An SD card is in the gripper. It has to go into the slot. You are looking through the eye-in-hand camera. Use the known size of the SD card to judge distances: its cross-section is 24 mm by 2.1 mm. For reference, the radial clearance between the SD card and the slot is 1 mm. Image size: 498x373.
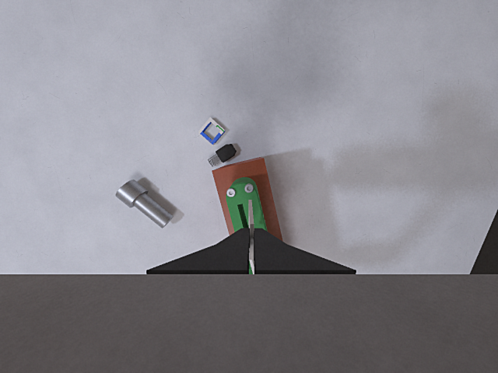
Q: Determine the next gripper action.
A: Swing the SD card's rear end 3° left and 11° to the near side, pivoting on its leading end. Twist it 14° counterclockwise, as seen from its rear end. Move the SD card 4 mm left and 8 mm to the far side. Then push it straight in.

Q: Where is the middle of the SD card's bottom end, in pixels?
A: [250, 215]

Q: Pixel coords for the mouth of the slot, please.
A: [243, 220]

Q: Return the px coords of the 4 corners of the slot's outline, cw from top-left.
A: [237, 204], [242, 203], [250, 235], [245, 236]

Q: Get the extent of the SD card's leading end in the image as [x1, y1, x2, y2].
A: [248, 199, 251, 229]

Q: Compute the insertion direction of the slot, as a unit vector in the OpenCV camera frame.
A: [0.00, -0.16, 0.99]

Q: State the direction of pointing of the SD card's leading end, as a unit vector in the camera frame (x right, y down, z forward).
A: [-0.04, -0.35, 0.93]

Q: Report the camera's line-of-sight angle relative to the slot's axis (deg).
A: 19

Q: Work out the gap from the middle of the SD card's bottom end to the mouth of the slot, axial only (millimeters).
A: 13

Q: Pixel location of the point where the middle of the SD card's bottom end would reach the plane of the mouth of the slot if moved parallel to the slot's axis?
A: [250, 210]

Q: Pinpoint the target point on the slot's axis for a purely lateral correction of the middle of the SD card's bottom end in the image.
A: [243, 225]

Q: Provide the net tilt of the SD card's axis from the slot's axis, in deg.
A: 12
